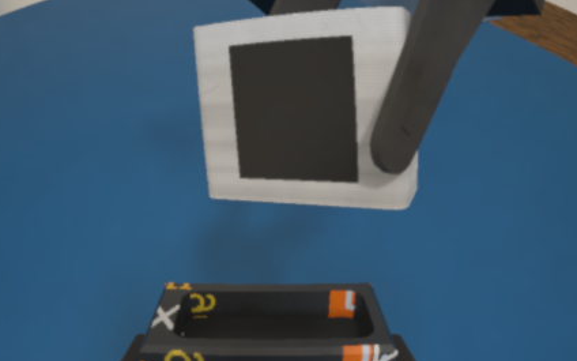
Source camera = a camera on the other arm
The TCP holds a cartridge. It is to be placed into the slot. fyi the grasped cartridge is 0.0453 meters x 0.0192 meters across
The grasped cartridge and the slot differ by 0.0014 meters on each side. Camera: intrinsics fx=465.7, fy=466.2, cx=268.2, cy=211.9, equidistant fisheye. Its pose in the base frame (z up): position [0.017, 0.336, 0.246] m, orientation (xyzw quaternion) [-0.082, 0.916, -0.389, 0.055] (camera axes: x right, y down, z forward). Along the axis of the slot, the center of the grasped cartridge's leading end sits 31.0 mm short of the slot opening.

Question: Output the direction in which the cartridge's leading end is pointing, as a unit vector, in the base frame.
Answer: [-0.12, 0.42, -0.90]
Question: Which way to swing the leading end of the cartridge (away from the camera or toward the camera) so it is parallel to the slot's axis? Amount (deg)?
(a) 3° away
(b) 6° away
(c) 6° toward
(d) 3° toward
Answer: a
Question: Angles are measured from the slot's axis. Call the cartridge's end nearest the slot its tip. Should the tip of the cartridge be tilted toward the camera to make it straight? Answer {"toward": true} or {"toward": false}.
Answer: {"toward": false}
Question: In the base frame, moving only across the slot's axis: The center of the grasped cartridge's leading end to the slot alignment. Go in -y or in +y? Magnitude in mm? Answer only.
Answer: +y, 3.4 mm
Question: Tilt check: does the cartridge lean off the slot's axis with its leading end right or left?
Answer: right
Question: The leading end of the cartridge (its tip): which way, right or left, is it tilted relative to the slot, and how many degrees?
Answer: Right, 4°
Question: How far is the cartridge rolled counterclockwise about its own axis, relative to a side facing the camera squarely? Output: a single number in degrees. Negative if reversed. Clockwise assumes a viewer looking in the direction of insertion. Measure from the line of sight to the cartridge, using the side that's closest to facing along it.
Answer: -20
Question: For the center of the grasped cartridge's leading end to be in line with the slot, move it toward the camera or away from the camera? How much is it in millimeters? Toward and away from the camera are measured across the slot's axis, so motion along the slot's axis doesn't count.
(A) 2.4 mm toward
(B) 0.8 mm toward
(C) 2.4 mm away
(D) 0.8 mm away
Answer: A
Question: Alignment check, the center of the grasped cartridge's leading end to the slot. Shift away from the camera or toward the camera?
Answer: toward
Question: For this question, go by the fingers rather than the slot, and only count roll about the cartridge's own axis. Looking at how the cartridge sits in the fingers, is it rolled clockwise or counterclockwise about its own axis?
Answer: counterclockwise
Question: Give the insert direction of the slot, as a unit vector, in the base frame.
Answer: [-0.04, 0.39, -0.92]
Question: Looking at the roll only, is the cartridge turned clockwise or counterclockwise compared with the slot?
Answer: clockwise
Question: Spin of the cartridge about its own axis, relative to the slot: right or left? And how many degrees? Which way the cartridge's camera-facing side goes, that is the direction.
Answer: left, 25°
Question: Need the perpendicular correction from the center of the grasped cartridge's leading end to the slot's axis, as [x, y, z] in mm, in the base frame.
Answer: [8.2, 3.4, 1.1]
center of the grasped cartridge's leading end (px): [312, 191]
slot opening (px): [273, 313]
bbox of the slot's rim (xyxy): [169, 290, 377, 337]
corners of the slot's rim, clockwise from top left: [184, 290], [361, 290], [377, 337], [169, 337]
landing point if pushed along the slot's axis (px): [308, 309]
